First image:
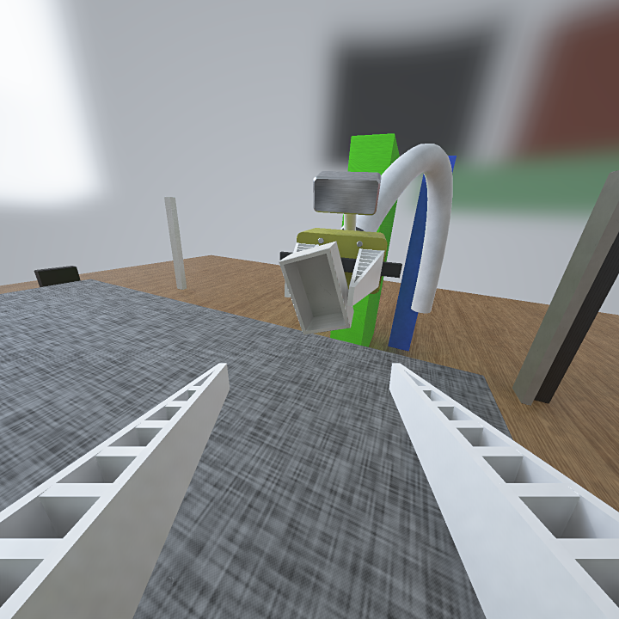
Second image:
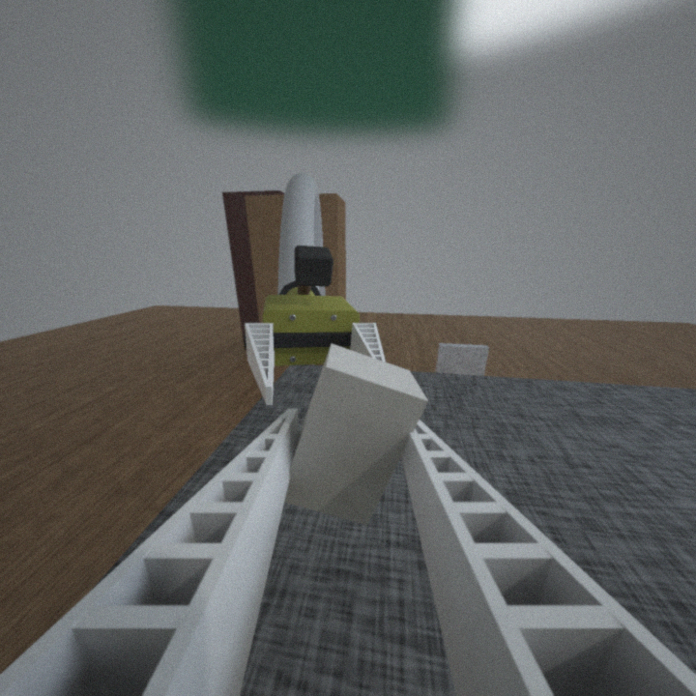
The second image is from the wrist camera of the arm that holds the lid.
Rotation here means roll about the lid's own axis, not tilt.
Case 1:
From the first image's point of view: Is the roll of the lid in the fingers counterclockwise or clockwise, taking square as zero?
Counterclockwise
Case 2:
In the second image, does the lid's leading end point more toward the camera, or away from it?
Away
